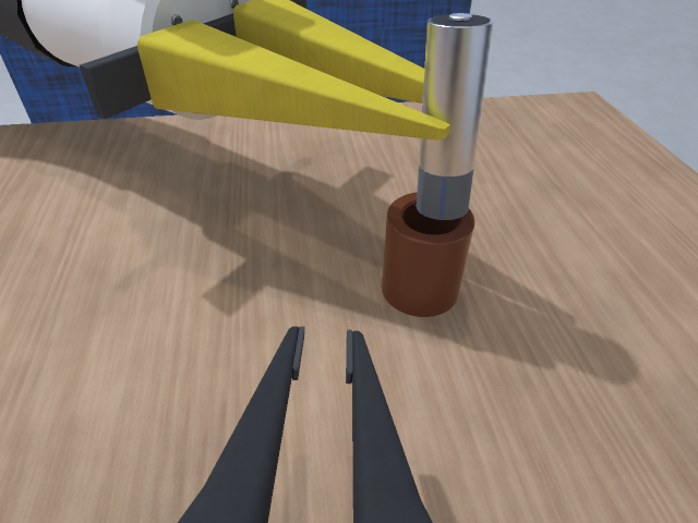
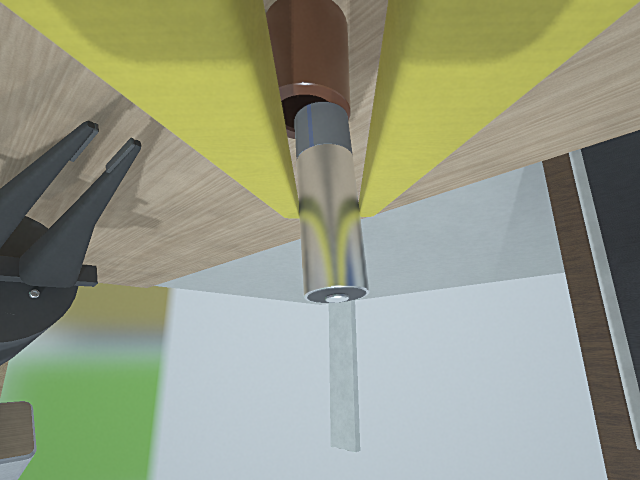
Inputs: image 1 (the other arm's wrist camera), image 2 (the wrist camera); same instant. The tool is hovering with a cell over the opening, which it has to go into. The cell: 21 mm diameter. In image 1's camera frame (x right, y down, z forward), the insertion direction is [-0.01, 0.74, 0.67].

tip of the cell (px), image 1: (442, 207)
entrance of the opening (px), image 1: (430, 215)
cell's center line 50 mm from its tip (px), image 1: (454, 82)
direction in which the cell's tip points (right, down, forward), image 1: [0.03, 0.81, 0.59]
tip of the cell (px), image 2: (321, 120)
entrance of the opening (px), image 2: (305, 115)
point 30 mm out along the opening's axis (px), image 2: (304, 186)
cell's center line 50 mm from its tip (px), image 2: (331, 238)
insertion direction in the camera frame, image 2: [-0.01, -0.96, 0.29]
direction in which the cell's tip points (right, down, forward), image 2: [-0.07, -0.92, 0.38]
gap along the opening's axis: 1.2 mm
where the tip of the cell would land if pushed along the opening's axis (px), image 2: (321, 117)
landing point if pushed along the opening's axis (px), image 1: (441, 210)
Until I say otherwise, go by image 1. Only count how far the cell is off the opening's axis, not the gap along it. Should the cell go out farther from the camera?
No
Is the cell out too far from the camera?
Yes
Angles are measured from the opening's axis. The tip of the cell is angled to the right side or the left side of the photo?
It is angled to the right side.
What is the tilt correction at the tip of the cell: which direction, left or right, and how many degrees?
Left, 4°
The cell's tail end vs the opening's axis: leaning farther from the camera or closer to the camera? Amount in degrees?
farther, 5°
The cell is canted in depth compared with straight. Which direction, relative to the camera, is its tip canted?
Toward the camera
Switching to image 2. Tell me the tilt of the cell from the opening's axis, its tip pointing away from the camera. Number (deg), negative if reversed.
6
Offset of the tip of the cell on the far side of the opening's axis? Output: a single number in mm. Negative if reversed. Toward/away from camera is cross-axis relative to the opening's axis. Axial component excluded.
1.5
